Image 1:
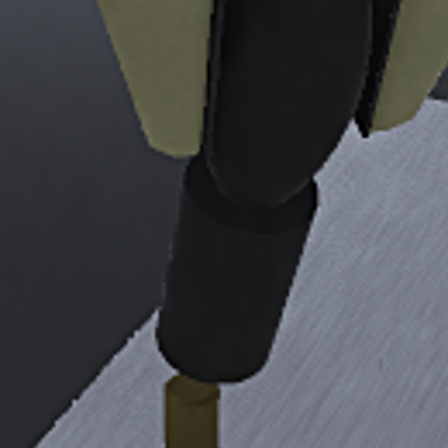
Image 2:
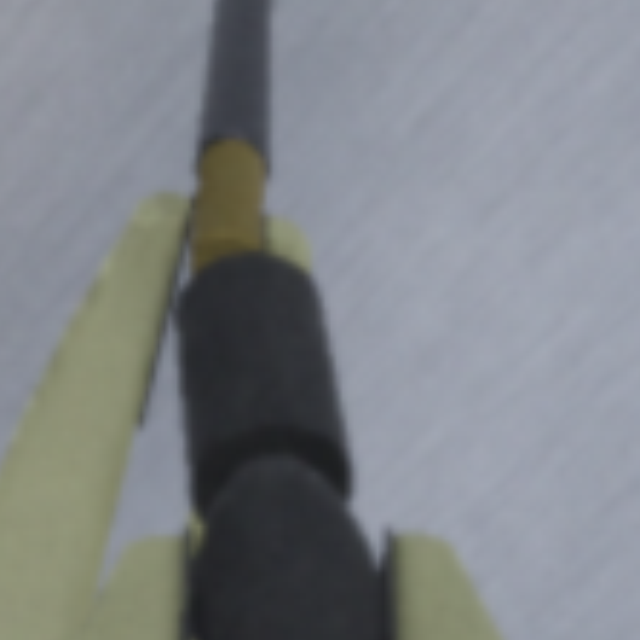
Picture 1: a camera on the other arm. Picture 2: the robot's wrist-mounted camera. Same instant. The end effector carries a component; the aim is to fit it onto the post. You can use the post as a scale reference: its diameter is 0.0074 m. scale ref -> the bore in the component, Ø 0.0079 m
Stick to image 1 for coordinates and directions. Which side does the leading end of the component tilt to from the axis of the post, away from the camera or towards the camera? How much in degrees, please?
Away, 12°
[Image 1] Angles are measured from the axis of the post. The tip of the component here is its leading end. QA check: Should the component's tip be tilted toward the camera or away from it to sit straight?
The tip should be tilted 12° toward the camera.
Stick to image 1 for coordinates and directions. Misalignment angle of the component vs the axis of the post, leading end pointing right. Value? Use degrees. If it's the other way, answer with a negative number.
-9
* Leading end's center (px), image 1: (212, 340)
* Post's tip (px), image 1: (191, 385)
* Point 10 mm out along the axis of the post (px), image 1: (191, 321)
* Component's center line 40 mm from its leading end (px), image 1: (284, 60)
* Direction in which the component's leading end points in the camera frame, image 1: [-0.15, 0.57, 0.81]
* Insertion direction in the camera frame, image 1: [0.00, 0.74, 0.68]
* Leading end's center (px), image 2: (248, 311)
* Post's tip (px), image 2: (225, 266)
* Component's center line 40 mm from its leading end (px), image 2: (289, 619)
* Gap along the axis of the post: 8 mm
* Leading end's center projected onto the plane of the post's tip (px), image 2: (249, 280)
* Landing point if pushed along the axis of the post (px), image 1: (212, 389)
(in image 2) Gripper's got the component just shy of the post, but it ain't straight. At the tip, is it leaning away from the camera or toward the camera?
Toward
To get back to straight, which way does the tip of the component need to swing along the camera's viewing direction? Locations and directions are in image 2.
Away from the camera
